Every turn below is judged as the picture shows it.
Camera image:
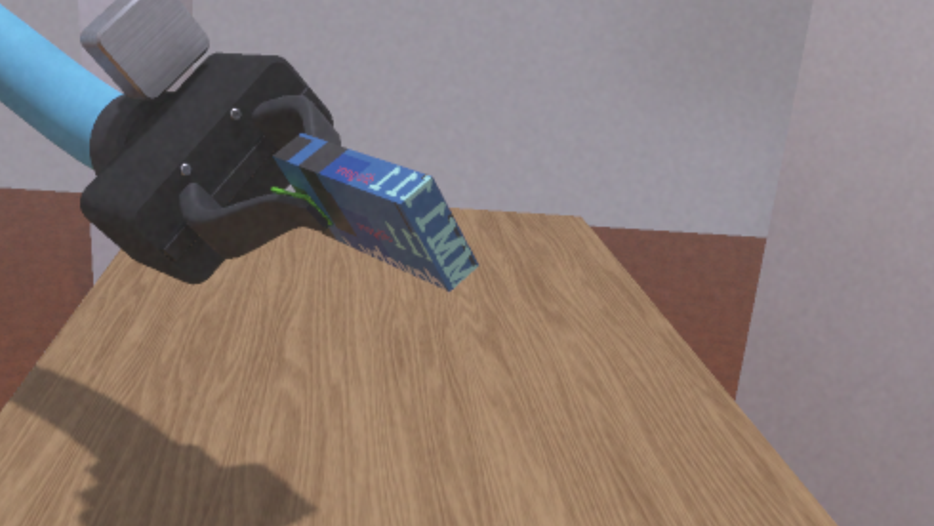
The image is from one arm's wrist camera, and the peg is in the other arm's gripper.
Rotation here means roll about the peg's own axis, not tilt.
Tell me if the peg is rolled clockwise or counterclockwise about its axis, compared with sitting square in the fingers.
Clockwise
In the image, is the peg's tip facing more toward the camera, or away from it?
Toward
